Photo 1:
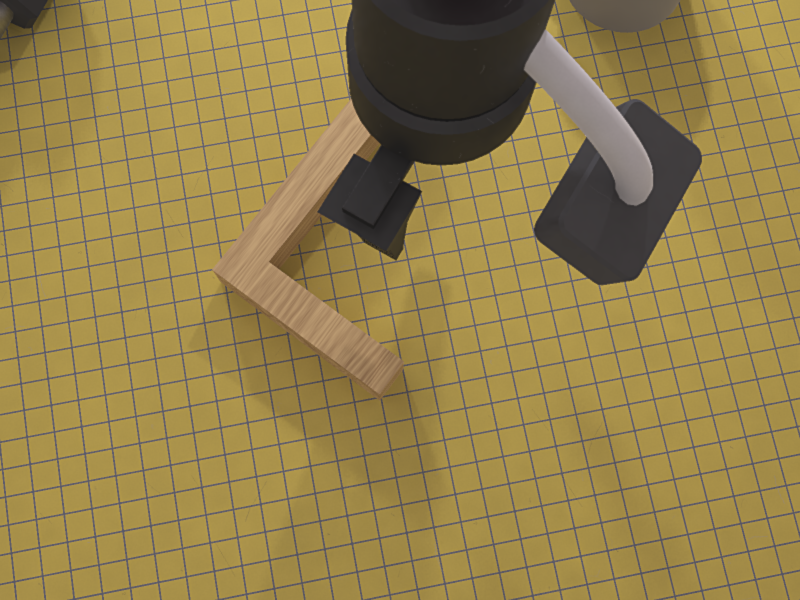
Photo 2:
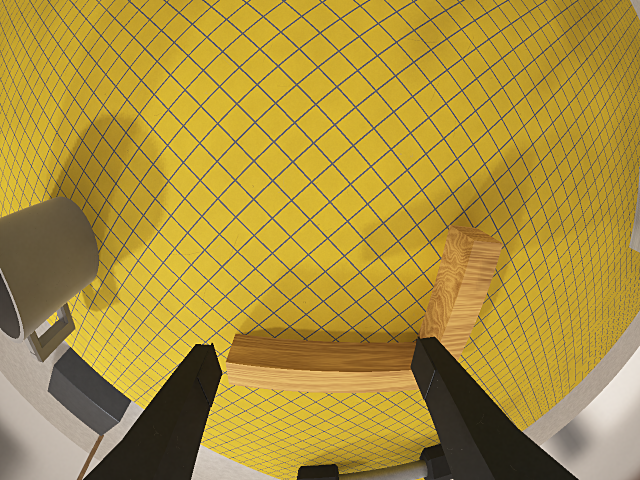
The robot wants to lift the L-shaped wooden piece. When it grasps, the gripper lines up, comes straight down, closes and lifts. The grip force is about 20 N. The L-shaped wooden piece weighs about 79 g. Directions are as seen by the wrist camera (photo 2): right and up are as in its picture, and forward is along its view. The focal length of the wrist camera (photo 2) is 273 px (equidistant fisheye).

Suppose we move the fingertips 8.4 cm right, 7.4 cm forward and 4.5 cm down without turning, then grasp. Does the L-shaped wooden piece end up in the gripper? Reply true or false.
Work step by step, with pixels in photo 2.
Open fingertips: [382, 373] and [478, 356]
Their height above the table: 1.2 cm
Way in: a finger hits the L-shaped wooden piece at [388, 381].
Answer: false

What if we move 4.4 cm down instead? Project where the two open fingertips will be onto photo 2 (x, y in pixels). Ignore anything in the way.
[231, 440] and [402, 435]

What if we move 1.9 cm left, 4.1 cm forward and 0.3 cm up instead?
[212, 319] and [355, 318]

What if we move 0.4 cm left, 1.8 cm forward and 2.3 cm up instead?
[220, 294] and [396, 289]

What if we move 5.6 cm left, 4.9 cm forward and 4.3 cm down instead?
[173, 377] and [290, 386]

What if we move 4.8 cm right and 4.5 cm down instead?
[335, 448] and [488, 418]

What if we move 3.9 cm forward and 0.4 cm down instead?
[243, 336] and [389, 331]

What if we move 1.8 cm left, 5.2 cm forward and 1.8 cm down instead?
[222, 347] and [352, 347]

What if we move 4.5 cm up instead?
[211, 246] and [419, 241]
